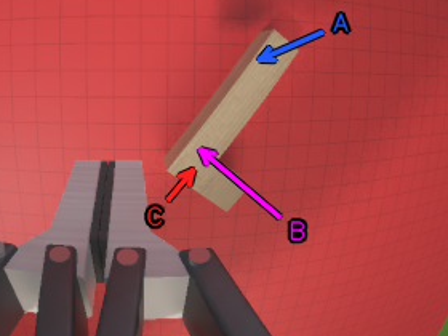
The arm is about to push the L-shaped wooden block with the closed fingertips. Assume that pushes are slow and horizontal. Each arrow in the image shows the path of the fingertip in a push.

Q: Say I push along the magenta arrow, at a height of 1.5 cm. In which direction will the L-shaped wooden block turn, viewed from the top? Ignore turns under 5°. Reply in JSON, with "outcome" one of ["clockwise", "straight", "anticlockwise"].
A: {"outcome": "clockwise"}
